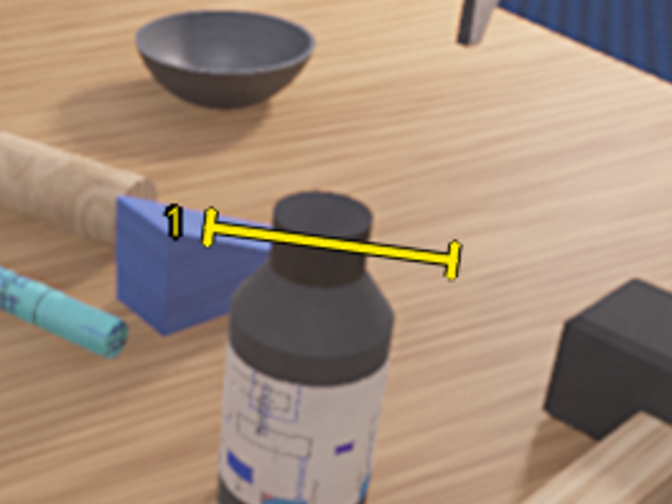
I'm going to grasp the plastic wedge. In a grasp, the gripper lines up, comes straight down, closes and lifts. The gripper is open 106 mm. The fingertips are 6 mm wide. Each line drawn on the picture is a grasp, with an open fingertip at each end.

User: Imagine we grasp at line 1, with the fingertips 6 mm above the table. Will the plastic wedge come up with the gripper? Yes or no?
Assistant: No
